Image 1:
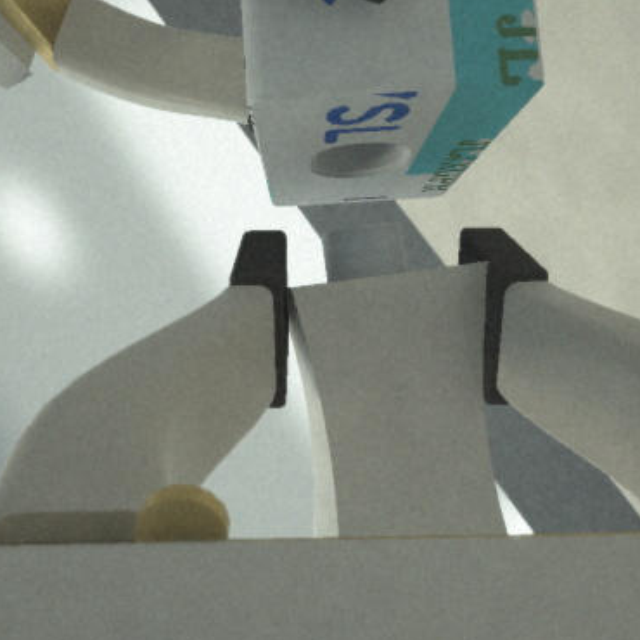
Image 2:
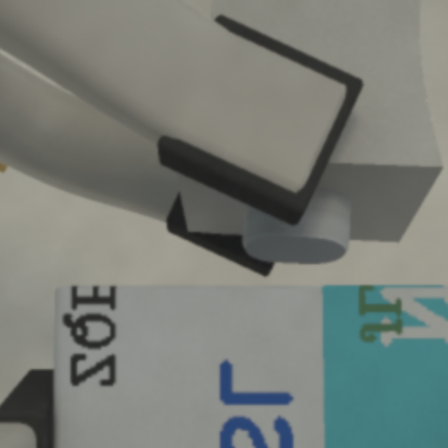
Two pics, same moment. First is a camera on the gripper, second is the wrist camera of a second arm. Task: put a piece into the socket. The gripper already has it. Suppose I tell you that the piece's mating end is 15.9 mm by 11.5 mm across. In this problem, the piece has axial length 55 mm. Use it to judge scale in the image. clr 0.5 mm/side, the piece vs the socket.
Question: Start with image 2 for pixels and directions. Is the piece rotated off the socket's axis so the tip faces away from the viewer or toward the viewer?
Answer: Toward

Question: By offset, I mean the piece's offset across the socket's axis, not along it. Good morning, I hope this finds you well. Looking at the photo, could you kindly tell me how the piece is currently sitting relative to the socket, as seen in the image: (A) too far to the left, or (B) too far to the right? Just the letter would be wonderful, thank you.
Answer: B

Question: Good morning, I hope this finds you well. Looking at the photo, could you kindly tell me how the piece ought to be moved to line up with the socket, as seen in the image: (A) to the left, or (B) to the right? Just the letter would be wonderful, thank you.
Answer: A

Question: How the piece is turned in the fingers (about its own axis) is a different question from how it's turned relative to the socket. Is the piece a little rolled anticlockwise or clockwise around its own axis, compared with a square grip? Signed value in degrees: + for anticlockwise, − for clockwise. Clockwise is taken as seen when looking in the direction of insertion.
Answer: -6

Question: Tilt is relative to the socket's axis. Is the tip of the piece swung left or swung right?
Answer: It's swung left.

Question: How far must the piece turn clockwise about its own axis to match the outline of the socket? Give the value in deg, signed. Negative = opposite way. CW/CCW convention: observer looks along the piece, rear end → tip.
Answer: -5

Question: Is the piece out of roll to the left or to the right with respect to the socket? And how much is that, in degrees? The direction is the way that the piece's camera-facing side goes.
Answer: 5 degrees left
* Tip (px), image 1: [359, 229]
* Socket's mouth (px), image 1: [359, 161]
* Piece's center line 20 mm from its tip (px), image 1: [377, 359]
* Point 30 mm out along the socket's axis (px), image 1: [375, 372]
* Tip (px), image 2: [294, 250]
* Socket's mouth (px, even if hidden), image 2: [250, 307]
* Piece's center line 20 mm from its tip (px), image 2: [303, 126]
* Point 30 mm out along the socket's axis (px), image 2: [249, 113]
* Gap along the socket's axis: 8.6 mm
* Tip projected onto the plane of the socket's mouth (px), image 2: [295, 307]
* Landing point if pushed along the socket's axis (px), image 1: [355, 173]
